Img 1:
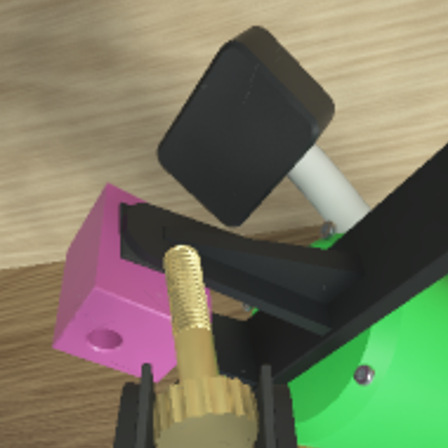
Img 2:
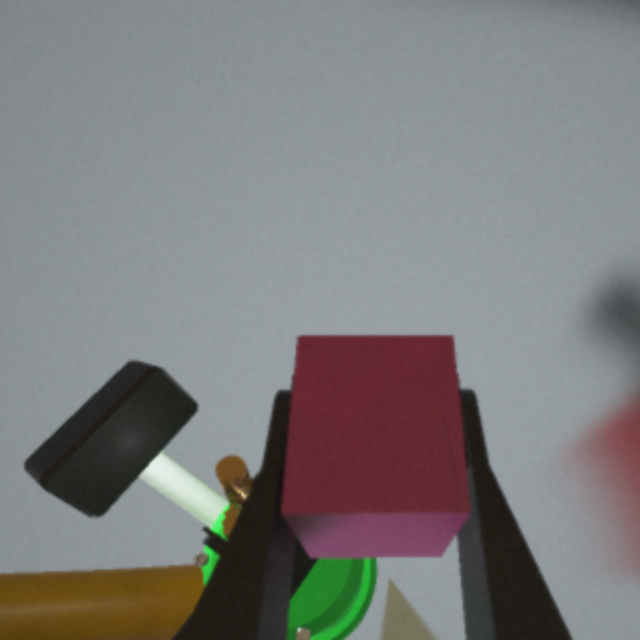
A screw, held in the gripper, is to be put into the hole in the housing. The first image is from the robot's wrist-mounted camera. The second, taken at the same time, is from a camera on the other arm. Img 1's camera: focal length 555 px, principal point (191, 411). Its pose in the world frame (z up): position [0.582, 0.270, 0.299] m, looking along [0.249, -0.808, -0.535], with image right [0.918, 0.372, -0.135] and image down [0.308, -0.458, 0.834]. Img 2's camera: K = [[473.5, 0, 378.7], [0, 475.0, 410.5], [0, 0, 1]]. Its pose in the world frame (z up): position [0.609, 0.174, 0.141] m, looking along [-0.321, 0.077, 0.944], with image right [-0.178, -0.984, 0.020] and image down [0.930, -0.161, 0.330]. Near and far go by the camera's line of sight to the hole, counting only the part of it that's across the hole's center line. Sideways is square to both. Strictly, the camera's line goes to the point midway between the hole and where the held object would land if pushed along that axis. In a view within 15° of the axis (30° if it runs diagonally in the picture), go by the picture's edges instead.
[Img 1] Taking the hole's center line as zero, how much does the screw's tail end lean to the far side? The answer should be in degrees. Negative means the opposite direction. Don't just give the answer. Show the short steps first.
Tip at (181, 258)
30 mm back along its center line: (204, 417)
If it were straight, that would be at (178, 419)
The difference has a component of 2.3 px to the near side
At about 3.63 px/mm, that's 2.3 / 3.63 = 0.6 mm
Its tail end leans asin(0.6 / 30) = 1° that way, so its tip points to the far side
So: -1
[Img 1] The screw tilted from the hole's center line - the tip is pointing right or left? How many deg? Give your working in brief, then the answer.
Tip at (181, 258)
30 mm back along its center line: (204, 417)
If it were straight, that would be at (178, 419)
The difference has a component of 25.9 px right
At about 7.29 px/mm, that's 25.9 / 7.29 = 3.6 mm
Its tail end leans asin(3.6 / 30) = 7° that way, so its tip points left
So: 7 deg left
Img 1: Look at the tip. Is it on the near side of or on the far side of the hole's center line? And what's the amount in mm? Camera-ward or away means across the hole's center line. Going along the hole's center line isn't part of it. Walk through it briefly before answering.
Img 1: tip at (181, 258), hole at (104, 341)
Img 2: tip at (230, 468), hole at (389, 463)
Let g be the gap along the axis, d the offset away from img 1's camera, and s the offset to the right in img 1
s ≈ 12.9 mm
In img 1 it looks -14.8 mm out along the axis: 0.81 g + 0.59 d - 0.04 s = -14.8
In img 2 it looks -30.5 mm across the axis (right is positive): 0.94 d - 0.35 s = -30.5
Solving: g = 2.5 mm, d = -27.6 mm
So: 27.6 mm to the near side
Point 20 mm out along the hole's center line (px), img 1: (96, 426)
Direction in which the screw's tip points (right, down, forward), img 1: [-0.12, -0.86, 0.50]
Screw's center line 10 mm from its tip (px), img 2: (239, 489)
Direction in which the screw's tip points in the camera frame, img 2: [0.07, -0.54, -0.84]
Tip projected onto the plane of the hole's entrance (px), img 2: (226, 463)
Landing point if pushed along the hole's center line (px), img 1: (181, 246)
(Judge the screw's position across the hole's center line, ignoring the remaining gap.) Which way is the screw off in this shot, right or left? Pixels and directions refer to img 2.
It's off to the left.
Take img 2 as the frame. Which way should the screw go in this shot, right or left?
It should go right.
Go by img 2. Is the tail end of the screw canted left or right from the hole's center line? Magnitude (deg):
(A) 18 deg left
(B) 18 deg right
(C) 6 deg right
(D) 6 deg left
D
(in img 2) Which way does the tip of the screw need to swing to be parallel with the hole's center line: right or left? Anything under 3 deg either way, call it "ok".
Left
